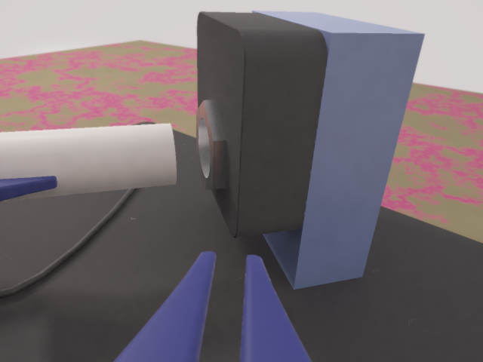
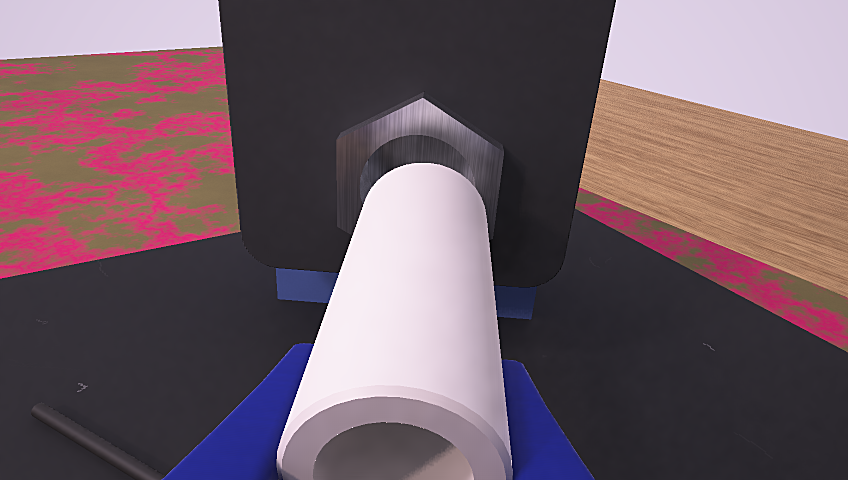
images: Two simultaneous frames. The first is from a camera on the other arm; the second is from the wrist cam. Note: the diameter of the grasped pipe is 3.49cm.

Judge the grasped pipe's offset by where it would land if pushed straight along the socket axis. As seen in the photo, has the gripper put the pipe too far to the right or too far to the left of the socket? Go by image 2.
It has put it too far to the right.
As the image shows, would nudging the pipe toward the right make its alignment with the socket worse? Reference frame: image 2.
Yes
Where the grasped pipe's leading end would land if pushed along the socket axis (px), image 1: (204, 151)
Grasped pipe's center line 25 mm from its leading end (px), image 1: (127, 157)
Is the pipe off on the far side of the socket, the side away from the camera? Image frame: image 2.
Yes
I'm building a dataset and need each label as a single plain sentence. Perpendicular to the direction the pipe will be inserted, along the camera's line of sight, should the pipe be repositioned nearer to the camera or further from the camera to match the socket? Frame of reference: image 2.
It should be repositioned nearer to the camera.
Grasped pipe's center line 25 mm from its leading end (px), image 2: (418, 266)
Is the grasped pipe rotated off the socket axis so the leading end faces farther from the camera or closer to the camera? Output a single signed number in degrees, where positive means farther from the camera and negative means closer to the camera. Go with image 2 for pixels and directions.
0.0
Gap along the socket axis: 19.0 mm
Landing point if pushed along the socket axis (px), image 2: (427, 195)
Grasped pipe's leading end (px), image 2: (424, 221)
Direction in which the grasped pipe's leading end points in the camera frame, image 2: [0.05, -0.46, 0.89]
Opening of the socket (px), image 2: (417, 191)
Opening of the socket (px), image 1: (203, 147)
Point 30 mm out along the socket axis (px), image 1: (152, 151)
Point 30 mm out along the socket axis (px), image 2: (410, 235)
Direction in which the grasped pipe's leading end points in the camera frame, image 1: [0.96, -0.10, 0.27]
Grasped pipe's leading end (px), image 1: (172, 154)
